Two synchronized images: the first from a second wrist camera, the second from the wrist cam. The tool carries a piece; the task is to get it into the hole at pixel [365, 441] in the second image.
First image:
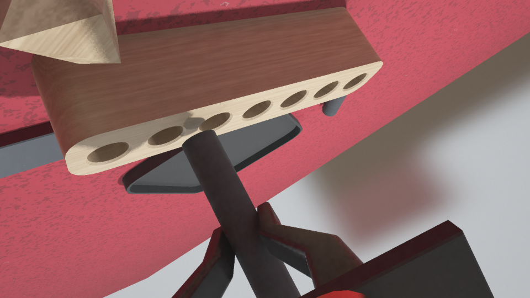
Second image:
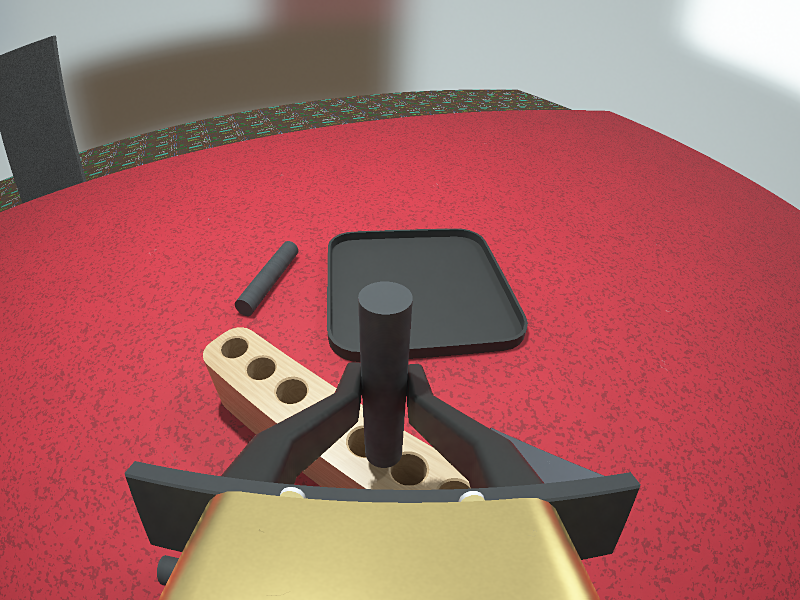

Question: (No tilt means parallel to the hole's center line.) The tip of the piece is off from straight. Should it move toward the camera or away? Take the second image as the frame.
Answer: away

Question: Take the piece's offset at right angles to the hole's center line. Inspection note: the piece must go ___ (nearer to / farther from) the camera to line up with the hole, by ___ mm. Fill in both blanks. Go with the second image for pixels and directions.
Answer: Farther from, 9.9 mm

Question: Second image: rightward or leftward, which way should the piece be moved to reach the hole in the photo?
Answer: leftward

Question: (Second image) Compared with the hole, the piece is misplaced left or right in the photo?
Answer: Right

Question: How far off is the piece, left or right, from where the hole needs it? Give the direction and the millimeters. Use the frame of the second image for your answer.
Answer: 8.2 mm right
